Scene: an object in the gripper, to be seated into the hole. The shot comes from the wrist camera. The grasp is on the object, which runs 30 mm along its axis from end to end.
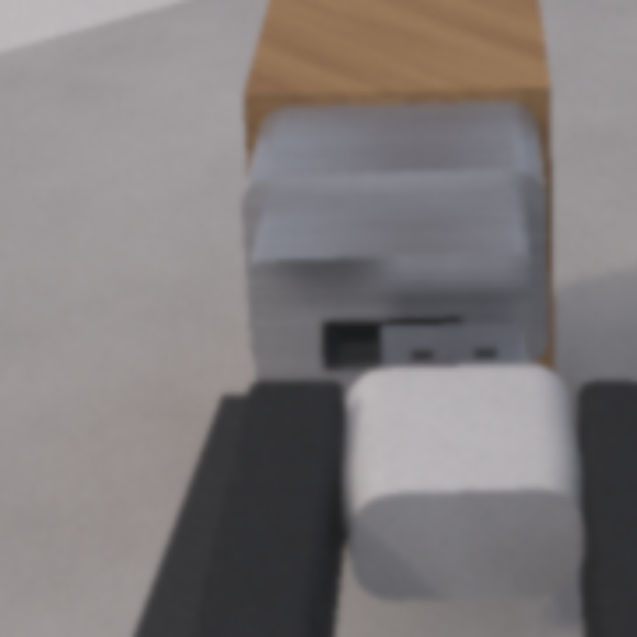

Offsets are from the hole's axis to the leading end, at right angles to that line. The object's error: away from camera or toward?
Toward the camera.
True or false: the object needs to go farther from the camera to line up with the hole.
True
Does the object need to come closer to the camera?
No.
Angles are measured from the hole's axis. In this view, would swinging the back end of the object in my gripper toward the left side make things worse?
No
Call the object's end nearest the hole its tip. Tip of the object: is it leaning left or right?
Left.
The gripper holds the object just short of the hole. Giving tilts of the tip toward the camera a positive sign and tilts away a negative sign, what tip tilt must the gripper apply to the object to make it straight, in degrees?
+3.2°
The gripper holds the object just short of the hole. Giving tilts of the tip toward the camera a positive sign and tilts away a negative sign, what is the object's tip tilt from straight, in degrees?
-3.2°
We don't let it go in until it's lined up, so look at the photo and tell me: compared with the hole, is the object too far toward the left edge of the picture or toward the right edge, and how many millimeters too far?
Toward the right edge, 5.2 mm
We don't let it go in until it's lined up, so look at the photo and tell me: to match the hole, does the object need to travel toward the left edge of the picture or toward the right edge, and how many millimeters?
Toward the left edge, 5.2 mm
